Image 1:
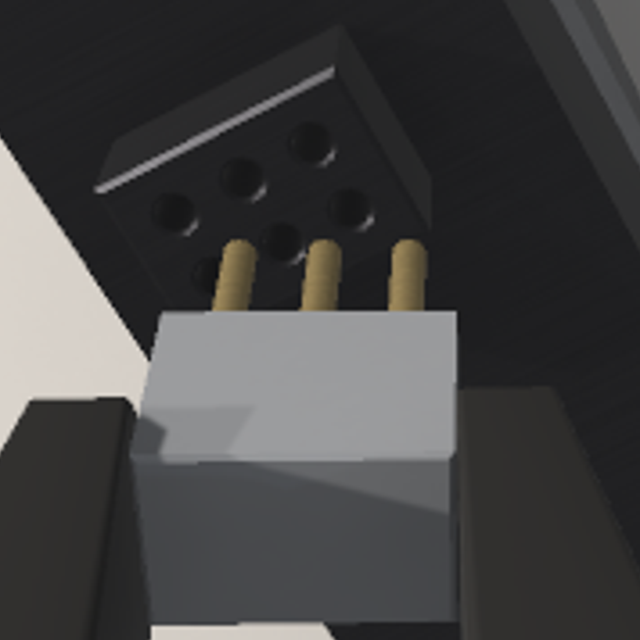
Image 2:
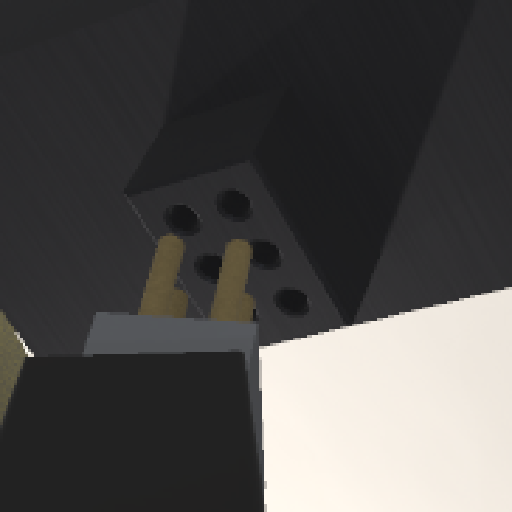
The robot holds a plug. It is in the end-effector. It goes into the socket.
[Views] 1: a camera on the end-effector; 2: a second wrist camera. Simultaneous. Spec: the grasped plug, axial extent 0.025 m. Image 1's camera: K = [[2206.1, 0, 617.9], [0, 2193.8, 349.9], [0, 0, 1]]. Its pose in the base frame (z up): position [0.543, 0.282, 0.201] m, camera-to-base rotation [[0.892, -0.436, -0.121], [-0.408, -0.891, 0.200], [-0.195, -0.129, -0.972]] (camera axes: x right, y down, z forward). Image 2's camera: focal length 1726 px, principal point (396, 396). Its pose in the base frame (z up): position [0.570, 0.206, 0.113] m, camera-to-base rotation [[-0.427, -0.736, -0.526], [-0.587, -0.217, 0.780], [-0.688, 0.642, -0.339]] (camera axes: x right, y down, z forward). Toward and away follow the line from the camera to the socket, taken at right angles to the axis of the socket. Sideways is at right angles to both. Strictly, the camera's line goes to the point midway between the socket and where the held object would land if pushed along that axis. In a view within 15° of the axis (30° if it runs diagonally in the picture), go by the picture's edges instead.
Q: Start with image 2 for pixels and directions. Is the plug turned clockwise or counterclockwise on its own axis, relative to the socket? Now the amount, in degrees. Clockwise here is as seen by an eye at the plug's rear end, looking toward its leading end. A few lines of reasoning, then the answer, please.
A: Across its leading end, its midline runs from (167, 297) to (251, 302)
Matched to the socket, that would run from (173, 312) to (245, 287)
So it's rolled about 27° clockwise
Answer: 27° clockwise
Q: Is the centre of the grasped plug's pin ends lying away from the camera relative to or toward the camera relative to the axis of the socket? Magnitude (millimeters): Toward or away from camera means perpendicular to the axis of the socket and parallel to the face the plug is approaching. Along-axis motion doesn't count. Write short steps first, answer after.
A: Image 2: leading end at (208, 300), socket at (237, 261)
Image 1: leading end at (327, 290), socket at (263, 212)
Let g be the gap along the axis, d the offset away from image 2's camera, and s the offset to the right in image 2
s ≈ -0.7 mm
In image 2 it looks 3.6 mm out along the axis: 0.66 g + 0.75 d = 3.6
In image 1 it looks 4.7 mm across the axis (right is positive): -0.99 d - 0.15 s = 4.7
Solving: g = 10.7 mm, d = -4.6 mm
Answer: 4.6 mm toward
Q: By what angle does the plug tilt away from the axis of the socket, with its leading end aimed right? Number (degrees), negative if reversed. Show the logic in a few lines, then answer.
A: Leading end at (208, 300)
10 mm back along its center line: (187, 389)
If it were straight, that would be at (166, 384)
The difference has a component of 21.1 px right
At about 13.94 px/mm, that's 21.1 / 13.94 = 1.5 mm
Its rear end leans asin(1.5 / 10) = 9° that way, so its leading end points left
Answer: -9
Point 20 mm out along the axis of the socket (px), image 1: (237, 333)
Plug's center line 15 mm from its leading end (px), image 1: (311, 429)
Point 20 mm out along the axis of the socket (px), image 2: (158, 421)
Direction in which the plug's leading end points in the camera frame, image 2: [0.07, -0.68, 0.73]
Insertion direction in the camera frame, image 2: [0.23, -0.65, 0.72]
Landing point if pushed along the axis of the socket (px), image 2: (249, 219)
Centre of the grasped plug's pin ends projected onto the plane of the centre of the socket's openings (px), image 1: (334, 228)
